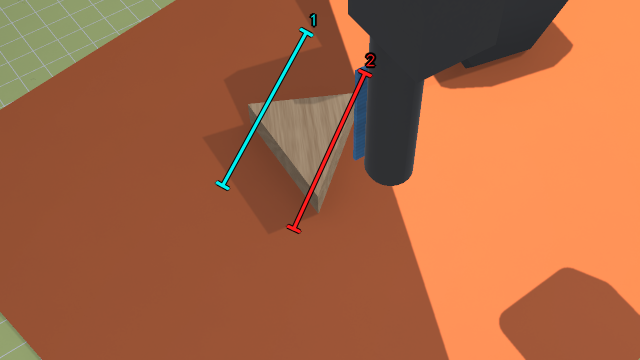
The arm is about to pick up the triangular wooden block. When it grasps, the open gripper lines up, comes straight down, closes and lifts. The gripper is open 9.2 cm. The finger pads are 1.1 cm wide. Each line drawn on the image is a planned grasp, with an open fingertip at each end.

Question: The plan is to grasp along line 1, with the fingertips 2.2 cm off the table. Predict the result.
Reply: The fingers miss it, and close on air.
